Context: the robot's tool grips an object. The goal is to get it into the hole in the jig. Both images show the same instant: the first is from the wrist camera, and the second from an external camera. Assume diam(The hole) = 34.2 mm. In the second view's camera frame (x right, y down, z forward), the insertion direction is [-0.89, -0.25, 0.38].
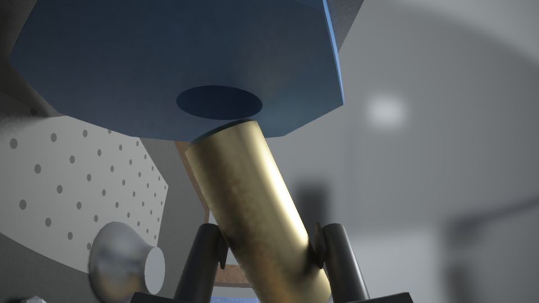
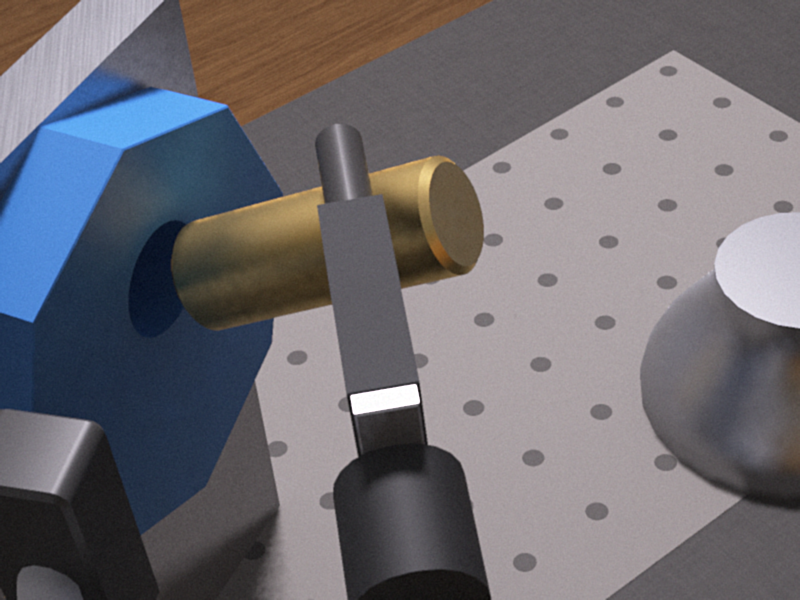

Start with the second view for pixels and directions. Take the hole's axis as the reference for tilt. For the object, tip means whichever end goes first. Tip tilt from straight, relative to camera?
13° away from the camera.
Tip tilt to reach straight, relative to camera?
13° toward the camera.
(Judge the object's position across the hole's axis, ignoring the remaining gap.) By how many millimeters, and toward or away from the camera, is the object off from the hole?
4 mm away from the camera.
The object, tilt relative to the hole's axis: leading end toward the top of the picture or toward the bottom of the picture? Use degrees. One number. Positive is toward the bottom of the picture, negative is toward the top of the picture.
24
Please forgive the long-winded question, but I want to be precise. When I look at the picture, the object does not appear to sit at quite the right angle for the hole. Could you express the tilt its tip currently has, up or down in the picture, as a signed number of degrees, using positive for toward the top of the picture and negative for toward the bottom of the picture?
-24°
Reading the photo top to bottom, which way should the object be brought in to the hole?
Toward the bottom
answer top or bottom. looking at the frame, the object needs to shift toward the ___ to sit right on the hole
bottom
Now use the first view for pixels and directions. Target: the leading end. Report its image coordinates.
(219, 133)
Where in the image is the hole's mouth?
(219, 105)
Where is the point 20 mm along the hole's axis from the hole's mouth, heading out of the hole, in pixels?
(216, 155)
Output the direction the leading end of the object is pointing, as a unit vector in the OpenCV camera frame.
[-0.41, -0.91, 0.00]
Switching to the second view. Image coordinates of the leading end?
(203, 276)
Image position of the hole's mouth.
(163, 279)
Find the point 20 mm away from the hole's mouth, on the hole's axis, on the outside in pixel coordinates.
(224, 297)
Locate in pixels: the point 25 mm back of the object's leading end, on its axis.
(274, 259)
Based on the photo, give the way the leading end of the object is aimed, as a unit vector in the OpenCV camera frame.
[-0.84, 0.19, 0.51]
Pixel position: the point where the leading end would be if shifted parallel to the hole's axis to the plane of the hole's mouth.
(173, 268)
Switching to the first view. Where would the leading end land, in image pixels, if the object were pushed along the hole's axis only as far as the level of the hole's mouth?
(220, 110)
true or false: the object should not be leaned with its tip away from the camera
false
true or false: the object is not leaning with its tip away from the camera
true
